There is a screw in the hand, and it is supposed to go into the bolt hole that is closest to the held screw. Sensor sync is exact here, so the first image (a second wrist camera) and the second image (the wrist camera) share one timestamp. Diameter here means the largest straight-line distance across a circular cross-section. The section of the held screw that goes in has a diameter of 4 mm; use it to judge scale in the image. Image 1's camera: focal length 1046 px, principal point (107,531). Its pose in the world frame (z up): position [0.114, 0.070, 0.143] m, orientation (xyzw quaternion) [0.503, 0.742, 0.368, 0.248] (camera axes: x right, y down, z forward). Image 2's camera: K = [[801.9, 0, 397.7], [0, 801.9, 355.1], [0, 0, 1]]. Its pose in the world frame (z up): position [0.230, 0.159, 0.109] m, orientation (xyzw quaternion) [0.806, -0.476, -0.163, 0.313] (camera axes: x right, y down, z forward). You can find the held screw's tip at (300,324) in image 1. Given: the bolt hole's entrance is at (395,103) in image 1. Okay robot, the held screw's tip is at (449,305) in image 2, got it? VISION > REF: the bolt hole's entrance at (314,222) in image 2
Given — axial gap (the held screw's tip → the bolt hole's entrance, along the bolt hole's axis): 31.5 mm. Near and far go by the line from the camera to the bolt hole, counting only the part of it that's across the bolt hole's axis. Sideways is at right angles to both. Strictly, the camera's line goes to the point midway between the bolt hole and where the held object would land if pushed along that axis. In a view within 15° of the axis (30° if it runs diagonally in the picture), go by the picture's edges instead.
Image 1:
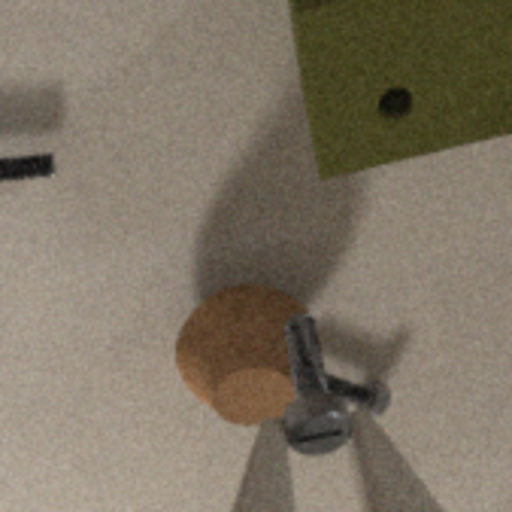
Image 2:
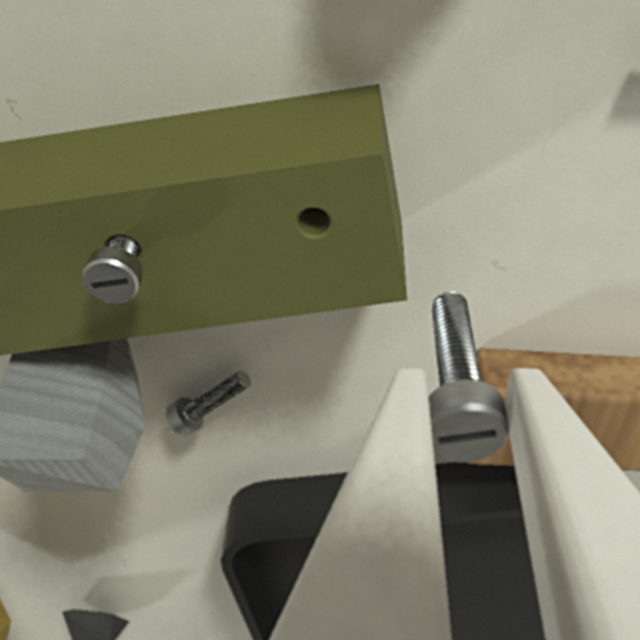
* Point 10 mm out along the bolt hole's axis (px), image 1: (408,146)
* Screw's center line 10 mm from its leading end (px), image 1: (309,380)
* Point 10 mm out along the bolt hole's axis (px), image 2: (310,263)
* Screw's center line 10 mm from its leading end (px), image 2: (458,368)
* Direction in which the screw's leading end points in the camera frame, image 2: [-0.03, -0.66, 0.75]
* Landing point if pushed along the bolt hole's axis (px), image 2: (430,163)
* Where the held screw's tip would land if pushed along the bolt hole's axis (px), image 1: (275,176)
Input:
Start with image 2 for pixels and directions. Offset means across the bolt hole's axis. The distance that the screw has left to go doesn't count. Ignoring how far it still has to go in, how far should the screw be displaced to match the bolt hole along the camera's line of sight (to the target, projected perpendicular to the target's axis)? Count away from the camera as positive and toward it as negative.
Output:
+9 mm
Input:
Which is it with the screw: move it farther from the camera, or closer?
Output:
Move it farther from the camera, 9 mm.
